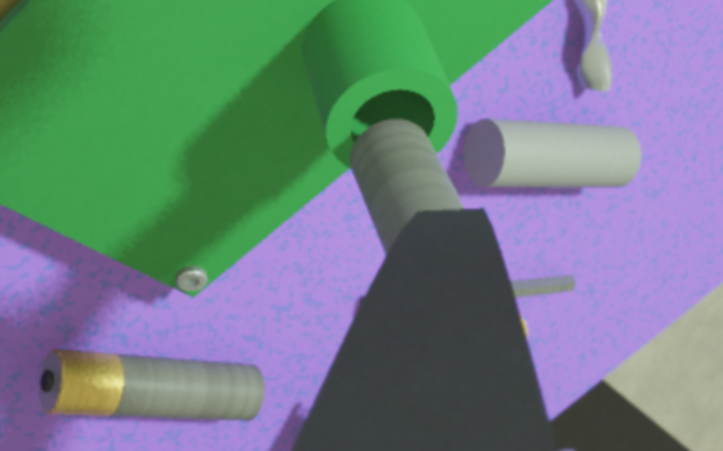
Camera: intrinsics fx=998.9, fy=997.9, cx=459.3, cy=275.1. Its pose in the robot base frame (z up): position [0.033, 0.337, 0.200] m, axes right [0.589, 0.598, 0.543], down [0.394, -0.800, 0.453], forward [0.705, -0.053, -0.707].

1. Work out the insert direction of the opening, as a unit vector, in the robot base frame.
[0.00, 0.38, -0.92]
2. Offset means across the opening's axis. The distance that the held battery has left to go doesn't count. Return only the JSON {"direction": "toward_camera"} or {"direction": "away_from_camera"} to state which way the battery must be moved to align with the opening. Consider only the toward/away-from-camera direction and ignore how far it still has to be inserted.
{"direction": "toward_camera"}
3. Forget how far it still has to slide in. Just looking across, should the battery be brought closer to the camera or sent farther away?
closer
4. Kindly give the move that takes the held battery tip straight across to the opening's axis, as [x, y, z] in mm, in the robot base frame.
[-2.9, 3.6, 1.5]
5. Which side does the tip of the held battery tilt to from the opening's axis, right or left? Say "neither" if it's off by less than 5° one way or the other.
neither
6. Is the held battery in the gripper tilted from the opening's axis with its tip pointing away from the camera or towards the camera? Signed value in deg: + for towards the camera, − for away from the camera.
-8
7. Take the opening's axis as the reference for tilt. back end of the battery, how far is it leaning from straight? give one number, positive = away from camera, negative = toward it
-8°
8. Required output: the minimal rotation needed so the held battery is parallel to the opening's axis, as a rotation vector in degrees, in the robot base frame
[6, 5, 2]
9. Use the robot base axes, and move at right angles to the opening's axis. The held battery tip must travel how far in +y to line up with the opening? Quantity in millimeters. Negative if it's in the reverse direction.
3.6
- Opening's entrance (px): (393, 124)
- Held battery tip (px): (389, 154)
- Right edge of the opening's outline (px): (433, 110)
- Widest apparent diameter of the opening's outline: 86 px
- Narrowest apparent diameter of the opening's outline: 65 px
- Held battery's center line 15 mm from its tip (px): (412, 203)
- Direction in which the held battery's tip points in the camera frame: [-0.29, -0.62, 0.73]
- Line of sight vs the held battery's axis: 35°
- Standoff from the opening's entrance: 2.1 mm
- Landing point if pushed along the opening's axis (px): (387, 146)
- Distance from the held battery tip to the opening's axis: 4.8 mm
